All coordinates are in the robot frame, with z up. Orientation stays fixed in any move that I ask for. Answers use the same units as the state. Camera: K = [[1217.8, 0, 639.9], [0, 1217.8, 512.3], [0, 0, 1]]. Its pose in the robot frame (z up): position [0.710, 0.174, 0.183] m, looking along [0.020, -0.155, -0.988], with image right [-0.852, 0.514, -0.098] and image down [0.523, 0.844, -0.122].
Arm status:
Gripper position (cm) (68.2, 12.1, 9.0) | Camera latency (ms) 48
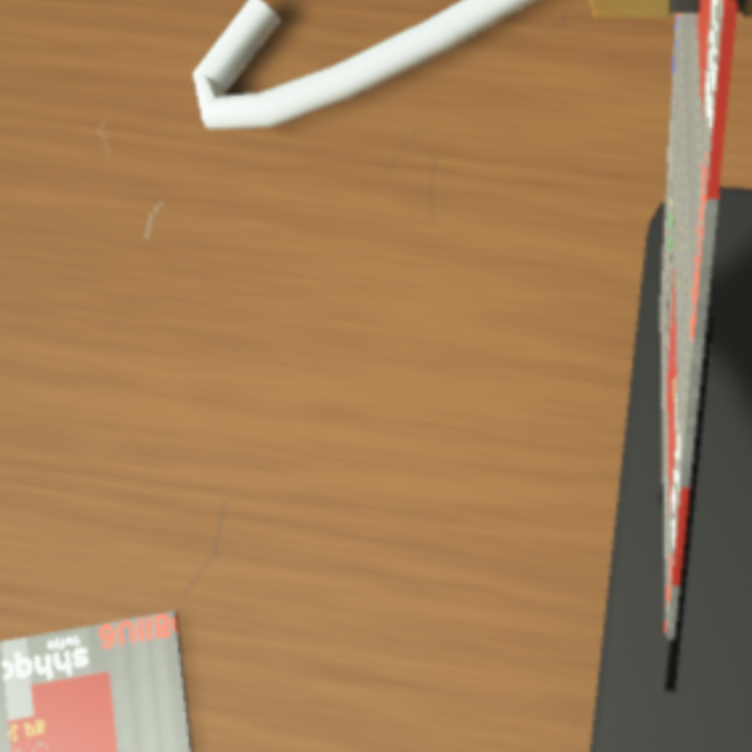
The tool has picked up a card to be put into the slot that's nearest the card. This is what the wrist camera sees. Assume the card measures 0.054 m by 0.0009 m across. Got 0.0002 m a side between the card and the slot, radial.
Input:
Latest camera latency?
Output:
48 ms
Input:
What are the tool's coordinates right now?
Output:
(68.2, 12.1, 9.0)
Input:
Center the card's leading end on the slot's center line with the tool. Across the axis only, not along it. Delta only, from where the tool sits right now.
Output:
(0.0, 0.5, 0.0)
